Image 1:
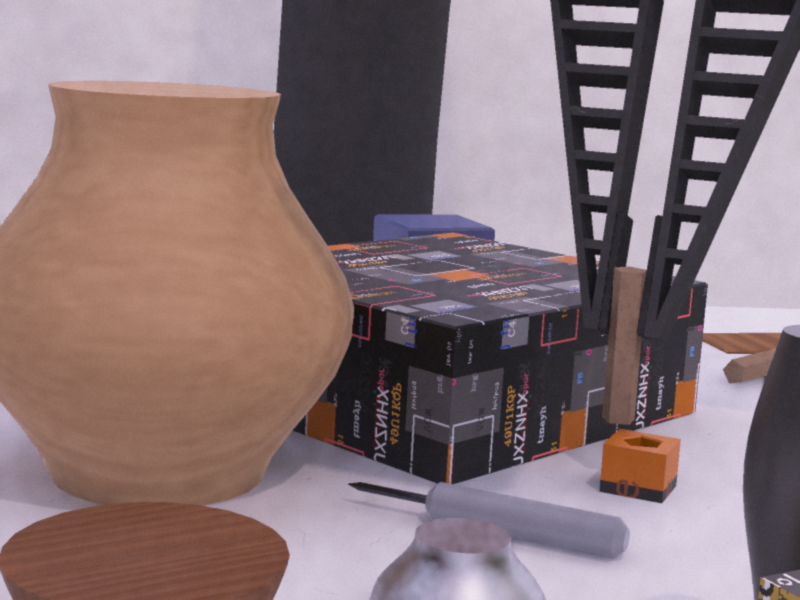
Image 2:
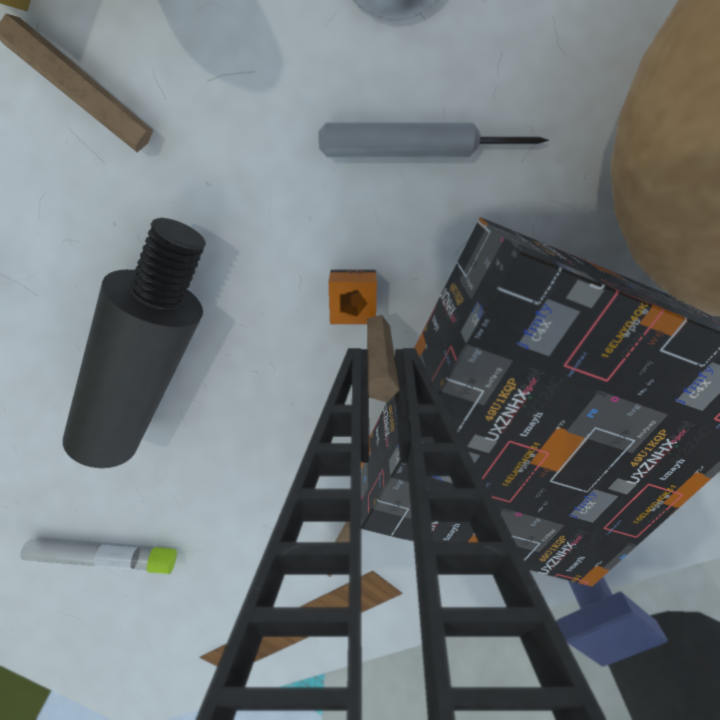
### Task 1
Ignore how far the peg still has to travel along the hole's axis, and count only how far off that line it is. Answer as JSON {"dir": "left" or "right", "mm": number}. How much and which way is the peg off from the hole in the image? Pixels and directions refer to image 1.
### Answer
{"dir": "left", "mm": 6.3}

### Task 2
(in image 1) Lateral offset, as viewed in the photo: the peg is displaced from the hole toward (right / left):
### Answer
Left

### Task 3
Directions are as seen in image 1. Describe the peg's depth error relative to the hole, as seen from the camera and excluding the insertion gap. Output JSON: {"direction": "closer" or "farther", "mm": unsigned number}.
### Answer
{"direction": "farther", "mm": 8.4}

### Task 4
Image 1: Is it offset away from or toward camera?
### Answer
Away
